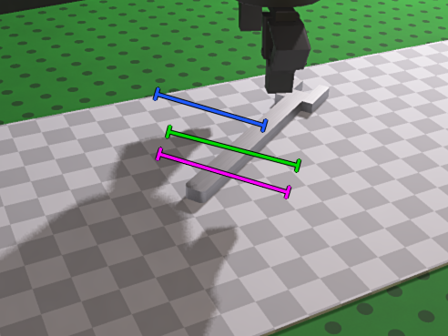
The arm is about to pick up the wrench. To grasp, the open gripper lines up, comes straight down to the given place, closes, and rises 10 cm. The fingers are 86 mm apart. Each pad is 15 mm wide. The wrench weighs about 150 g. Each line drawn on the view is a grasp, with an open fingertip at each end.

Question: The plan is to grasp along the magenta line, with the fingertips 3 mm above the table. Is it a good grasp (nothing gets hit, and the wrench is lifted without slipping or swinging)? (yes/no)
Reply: yes
